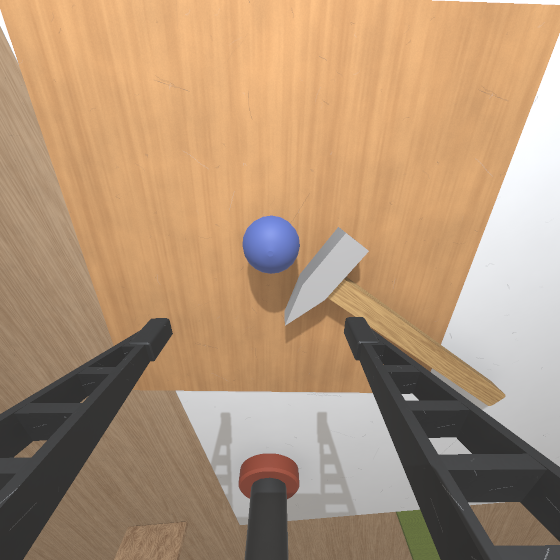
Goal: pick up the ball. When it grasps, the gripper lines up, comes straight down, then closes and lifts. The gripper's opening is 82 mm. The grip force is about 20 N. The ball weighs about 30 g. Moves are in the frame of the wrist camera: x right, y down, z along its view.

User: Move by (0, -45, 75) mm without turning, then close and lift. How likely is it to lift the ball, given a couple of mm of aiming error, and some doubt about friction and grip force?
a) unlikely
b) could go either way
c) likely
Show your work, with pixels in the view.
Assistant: Open fingertips: (215, 251) and (318, 251)
Their height above the table: 26 mm
Way in: clear.
The fingers overlap it by 20 mm from their tips.
Width at the pads: 44 mm
Once gripped, the pads press on it about 15° from head-on.
Weight: about 30 g
Center of mass: (271, 245), 4 mm horizontally from the middle of where it's gripped
The pads can hold that.
Answer: c
